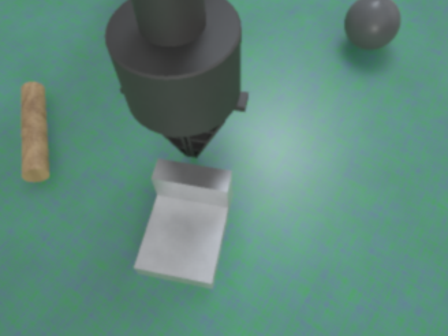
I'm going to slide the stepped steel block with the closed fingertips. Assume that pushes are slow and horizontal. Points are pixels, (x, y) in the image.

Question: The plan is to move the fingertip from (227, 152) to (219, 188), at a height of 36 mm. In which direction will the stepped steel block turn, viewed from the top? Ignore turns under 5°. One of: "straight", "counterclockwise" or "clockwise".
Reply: clockwise
